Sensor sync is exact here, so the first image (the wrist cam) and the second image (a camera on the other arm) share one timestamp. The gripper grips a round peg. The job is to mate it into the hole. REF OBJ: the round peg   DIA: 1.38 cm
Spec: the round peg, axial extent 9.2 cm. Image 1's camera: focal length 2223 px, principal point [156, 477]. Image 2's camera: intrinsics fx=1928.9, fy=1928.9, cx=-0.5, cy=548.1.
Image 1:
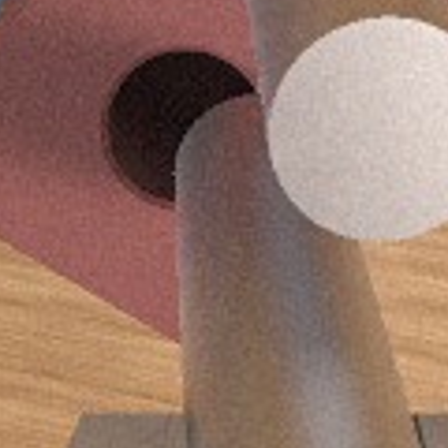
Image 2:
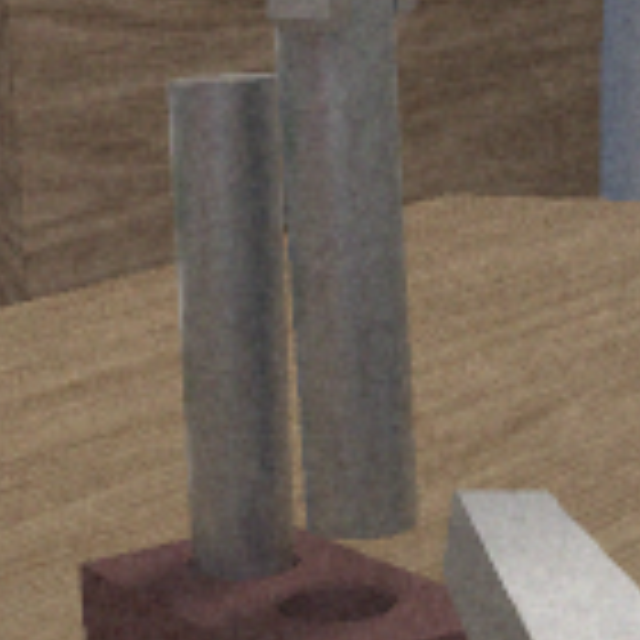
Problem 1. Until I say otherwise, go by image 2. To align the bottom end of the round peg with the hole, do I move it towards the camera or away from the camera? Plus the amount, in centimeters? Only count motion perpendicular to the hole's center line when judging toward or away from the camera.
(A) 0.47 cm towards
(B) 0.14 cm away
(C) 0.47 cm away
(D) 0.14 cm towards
A
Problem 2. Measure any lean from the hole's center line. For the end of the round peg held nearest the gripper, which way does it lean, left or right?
left
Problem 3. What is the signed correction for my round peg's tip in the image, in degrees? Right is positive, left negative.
-2°
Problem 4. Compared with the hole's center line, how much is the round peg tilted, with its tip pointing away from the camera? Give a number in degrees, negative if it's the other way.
-1
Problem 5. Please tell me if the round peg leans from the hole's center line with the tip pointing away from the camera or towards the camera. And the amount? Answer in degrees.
Towards, 1°
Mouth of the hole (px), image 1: [185, 129]
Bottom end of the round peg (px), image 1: [254, 174]
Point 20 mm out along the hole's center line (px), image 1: [188, 197]
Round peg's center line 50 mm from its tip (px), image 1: [288, 375]
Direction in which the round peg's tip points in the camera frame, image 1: [0.00, -0.39, 0.92]
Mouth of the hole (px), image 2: [333, 601]
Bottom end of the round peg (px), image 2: [362, 524]
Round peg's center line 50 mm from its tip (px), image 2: [339, 116]
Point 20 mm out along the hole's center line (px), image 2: [329, 445]
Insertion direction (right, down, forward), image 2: [0.08, 0.95, 0.30]
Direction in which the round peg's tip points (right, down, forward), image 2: [0.11, 0.96, 0.27]
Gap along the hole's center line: 0.85 cm
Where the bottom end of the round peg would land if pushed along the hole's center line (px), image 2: [364, 588]
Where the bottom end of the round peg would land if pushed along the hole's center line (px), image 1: [251, 146]
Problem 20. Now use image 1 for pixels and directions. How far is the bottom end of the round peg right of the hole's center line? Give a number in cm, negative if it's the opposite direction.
0.56
